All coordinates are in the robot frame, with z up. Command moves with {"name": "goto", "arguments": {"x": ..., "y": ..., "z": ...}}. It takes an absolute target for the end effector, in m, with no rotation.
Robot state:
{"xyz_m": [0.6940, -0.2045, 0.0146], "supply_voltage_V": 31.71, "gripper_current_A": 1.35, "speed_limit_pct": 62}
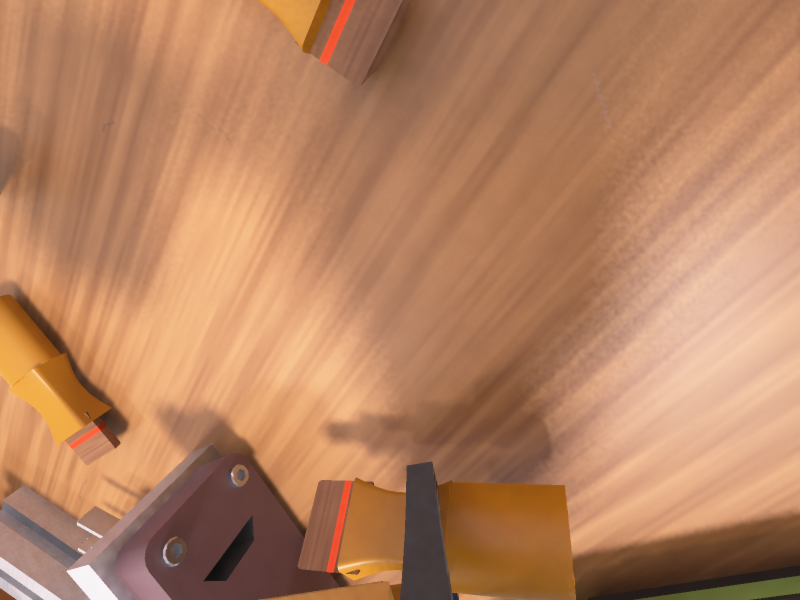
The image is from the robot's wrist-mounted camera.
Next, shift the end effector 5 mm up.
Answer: {"name": "goto", "arguments": {"x": 0.6940, "y": -0.2045, "z": 0.0196}}

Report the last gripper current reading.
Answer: 1.35 A
